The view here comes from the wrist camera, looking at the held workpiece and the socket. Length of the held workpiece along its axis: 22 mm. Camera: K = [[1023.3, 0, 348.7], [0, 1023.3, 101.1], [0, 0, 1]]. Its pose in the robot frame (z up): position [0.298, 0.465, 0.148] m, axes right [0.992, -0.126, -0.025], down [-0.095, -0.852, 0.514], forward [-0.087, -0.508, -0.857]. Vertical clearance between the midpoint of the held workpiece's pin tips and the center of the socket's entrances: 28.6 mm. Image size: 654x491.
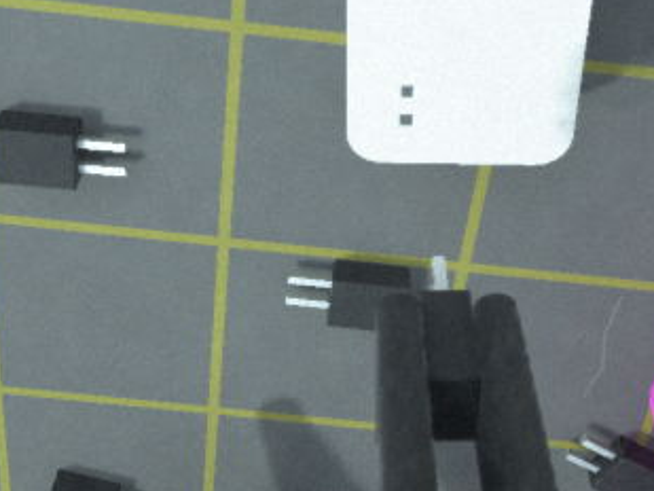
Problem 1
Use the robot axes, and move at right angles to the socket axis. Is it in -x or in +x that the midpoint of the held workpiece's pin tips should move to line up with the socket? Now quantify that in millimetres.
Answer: 2 mm -x
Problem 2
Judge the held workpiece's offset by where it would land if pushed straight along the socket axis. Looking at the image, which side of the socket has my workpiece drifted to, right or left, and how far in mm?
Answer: Right, 3 mm
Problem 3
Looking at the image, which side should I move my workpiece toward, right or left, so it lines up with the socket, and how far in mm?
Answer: Left, 3 mm
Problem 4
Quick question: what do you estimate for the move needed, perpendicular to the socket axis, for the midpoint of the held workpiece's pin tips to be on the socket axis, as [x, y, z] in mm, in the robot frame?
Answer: [-2.4, 8.8, 0.0]
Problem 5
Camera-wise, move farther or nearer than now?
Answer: Nearer
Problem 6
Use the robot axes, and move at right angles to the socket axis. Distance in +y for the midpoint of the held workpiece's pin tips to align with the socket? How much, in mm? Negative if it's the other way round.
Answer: +9
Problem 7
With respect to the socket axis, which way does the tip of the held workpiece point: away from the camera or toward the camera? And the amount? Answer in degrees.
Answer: 3 degrees toward
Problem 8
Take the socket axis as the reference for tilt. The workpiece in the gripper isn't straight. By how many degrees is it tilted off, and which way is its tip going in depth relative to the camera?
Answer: 3°, tip toward the camera
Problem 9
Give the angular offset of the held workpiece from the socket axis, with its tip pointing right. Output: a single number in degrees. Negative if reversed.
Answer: -1
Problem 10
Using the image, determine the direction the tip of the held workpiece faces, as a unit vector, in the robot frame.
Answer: [-0.02, 0.06, -1.00]
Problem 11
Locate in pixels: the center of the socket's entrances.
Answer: (407, 106)
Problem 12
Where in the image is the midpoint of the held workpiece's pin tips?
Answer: (437, 274)
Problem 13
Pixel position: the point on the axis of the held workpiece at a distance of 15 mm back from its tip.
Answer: (446, 363)
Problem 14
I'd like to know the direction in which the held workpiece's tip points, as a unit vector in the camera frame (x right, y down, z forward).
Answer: [0.00, -0.56, 0.83]
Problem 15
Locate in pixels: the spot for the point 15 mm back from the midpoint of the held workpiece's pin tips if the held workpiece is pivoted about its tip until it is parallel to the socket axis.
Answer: (443, 358)
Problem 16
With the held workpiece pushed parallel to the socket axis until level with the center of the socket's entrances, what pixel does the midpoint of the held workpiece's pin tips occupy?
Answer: (428, 153)
